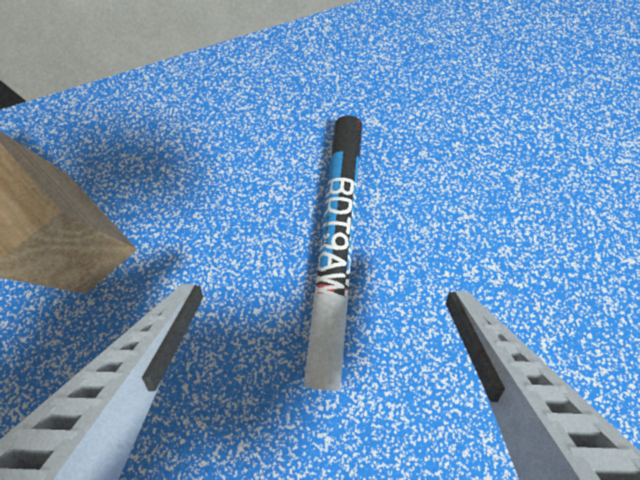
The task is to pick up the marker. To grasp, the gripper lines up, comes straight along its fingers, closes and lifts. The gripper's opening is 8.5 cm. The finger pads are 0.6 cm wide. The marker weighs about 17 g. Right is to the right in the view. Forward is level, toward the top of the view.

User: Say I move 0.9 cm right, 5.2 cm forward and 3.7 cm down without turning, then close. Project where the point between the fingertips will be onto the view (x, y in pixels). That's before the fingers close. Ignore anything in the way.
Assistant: (340, 202)

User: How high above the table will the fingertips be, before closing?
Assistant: 1.3 cm

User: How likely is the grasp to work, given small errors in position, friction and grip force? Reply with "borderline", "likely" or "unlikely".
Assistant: borderline
